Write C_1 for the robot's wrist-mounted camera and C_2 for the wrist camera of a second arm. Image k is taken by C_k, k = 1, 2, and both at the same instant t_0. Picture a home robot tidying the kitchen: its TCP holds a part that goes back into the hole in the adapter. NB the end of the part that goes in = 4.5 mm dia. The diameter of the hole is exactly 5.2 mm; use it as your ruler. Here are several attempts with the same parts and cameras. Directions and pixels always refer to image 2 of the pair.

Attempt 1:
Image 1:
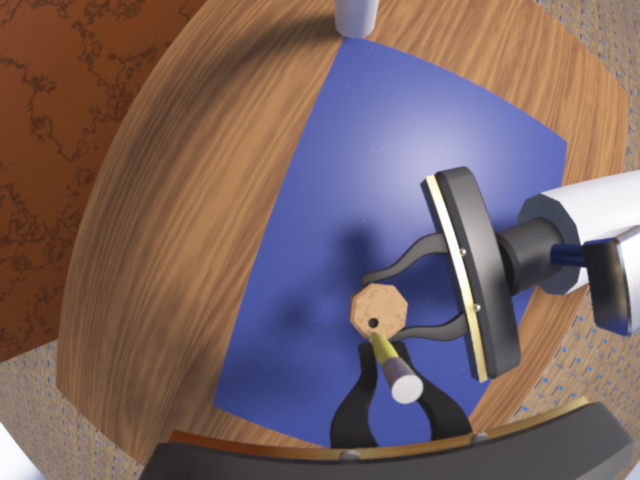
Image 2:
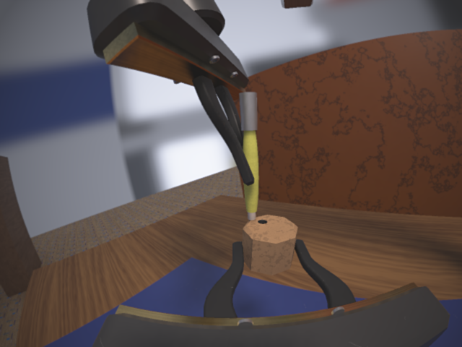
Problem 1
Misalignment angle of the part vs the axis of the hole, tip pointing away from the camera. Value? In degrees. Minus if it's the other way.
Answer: +1
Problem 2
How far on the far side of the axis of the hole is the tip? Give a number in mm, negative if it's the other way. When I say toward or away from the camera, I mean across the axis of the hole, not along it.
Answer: +0.9
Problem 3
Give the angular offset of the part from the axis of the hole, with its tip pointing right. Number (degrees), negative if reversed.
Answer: +3
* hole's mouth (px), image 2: (262, 221)

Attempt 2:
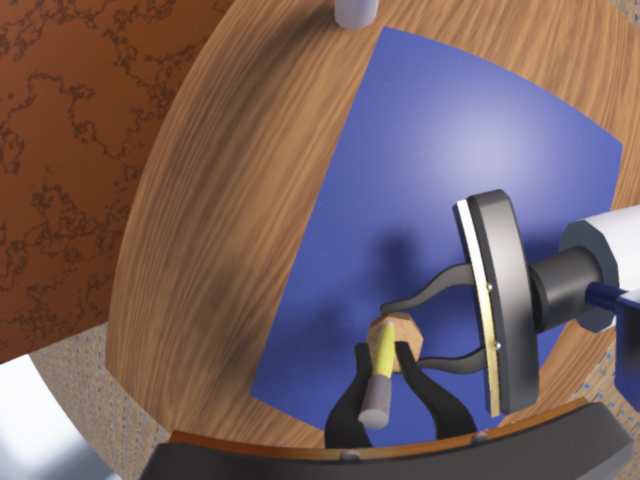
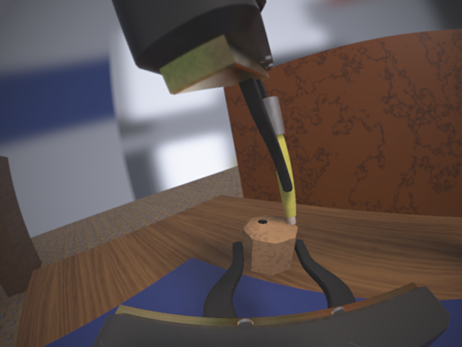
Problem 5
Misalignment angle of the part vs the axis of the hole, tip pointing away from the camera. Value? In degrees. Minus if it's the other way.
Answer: -2
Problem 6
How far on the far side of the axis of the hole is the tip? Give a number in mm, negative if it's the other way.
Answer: -0.2
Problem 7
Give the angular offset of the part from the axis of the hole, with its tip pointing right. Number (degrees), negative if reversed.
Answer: +13
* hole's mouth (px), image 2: (262, 221)

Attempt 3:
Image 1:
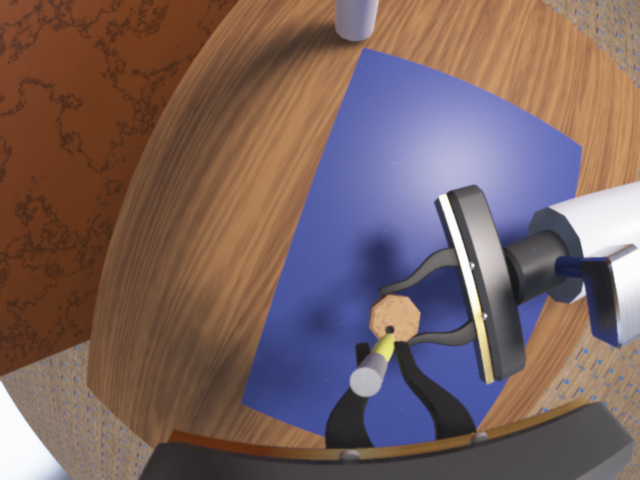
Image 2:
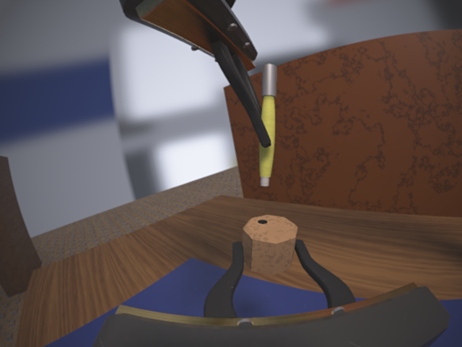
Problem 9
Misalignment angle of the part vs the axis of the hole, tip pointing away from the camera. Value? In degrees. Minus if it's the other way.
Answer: -11
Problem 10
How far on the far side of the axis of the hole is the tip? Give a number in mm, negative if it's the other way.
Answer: +2.1
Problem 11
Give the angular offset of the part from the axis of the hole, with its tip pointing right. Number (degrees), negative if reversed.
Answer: -2
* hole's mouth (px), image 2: (262, 221)

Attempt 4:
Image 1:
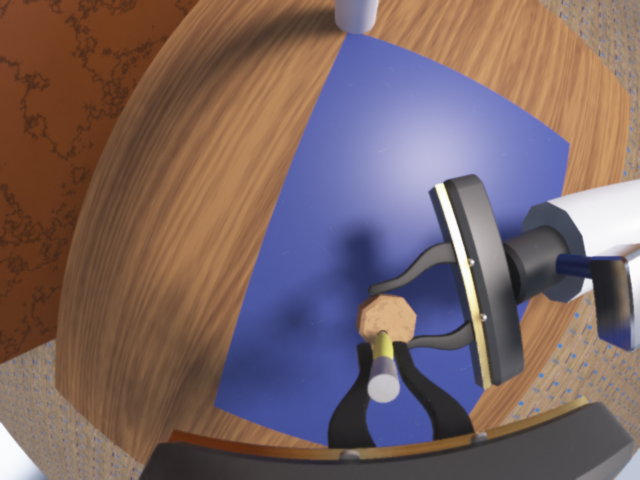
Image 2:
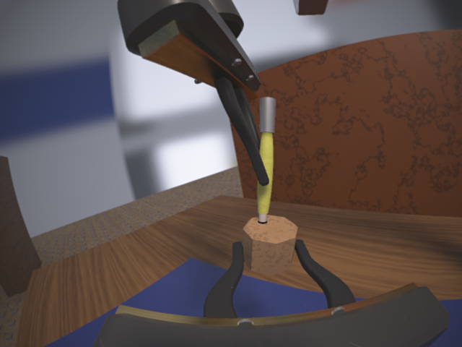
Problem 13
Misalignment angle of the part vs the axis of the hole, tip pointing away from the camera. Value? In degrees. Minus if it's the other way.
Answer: -10
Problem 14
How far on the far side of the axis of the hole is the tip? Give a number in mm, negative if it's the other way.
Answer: +0.1
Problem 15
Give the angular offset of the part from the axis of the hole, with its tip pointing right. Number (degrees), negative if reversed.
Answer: -1
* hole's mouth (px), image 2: (262, 221)

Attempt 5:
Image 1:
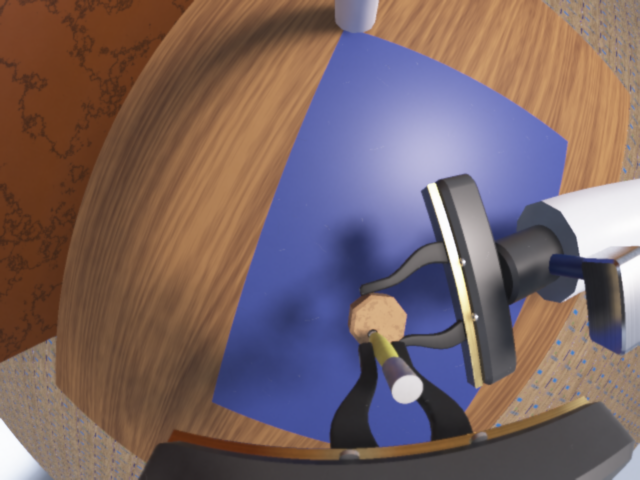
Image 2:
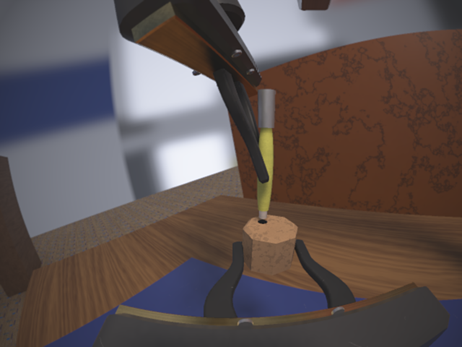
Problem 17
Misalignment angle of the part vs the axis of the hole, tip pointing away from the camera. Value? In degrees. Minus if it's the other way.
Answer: 0
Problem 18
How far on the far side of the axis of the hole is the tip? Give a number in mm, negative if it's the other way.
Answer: 0.0
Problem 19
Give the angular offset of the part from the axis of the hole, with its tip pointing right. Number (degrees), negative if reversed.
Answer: 0
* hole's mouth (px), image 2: (262, 221)
